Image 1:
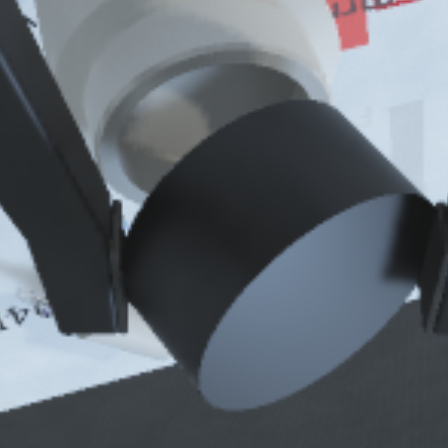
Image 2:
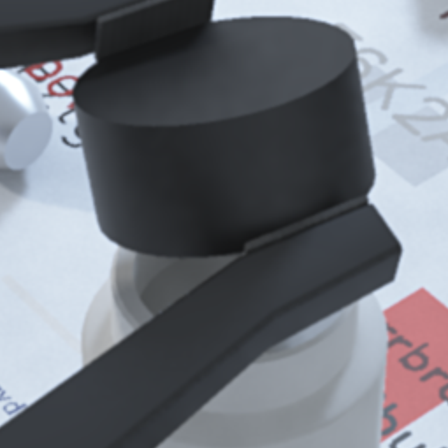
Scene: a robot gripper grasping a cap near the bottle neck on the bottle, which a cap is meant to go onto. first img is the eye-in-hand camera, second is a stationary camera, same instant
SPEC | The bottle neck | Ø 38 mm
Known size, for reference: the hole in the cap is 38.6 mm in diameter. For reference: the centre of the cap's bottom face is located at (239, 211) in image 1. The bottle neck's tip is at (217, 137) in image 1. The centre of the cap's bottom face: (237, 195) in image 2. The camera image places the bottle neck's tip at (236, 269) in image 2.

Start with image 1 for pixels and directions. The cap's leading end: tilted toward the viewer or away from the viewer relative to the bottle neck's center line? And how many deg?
Toward, 5 deg

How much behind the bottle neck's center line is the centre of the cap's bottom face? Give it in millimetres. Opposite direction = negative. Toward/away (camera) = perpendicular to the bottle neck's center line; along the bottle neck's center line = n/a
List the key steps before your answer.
Image 1: leading end at (239, 211), bottle neck at (217, 137)
Image 2: leading end at (237, 195), bottle neck at (236, 269)
Let g be the gap along the axis, d the offset away from image 1's camera, and s the offset to the right in image 1
s ≈ 0.0 mm
In image 1 it looks 11.3 mm out along the axis: 0.75 g + 0.67 d = 11.3
In image 2 it looks 0.0 mm across the axis (right is positive): 0.75 d - 0.67 s = 0.0
Solving: g = 15.1 mm, d = 0.0 mm
So: 0.0

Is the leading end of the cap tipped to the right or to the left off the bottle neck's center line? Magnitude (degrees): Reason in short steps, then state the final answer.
Leading end at (239, 211)
20 mm back along its center line: (322, 305)
If it were straight, that would be at (272, 321)
The difference has a component of 52.6 px to the right
At about 7.28 px/mm, that's 52.6 / 7.28 = 7.2 mm
Its rear end leans asin(7.2 / 20) = 21° that way, so its leading end points to the left
So: Left, 21 deg
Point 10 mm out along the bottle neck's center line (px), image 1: (231, 185)
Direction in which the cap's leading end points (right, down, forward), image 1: [-0.56, -0.72, 0.41]
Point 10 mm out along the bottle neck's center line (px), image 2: (237, 221)
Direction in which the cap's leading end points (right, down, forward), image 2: [0.13, 0.93, 0.33]
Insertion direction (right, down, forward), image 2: [-0.07, 0.78, 0.62]
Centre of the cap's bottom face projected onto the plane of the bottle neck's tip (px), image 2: (236, 269)
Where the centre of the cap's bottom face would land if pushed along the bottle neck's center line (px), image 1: (217, 137)
